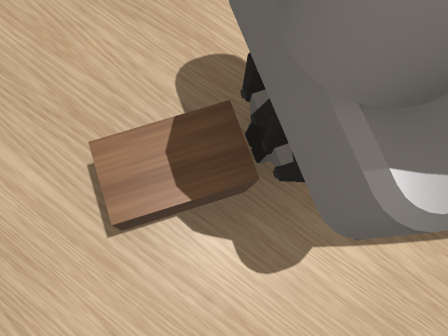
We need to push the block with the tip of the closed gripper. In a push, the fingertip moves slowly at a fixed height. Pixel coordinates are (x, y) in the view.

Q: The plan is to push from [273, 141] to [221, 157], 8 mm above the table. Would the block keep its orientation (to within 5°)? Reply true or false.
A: true

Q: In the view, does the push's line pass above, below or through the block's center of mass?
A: Through it

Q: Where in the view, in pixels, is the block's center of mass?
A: [172, 168]

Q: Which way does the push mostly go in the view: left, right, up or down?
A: left
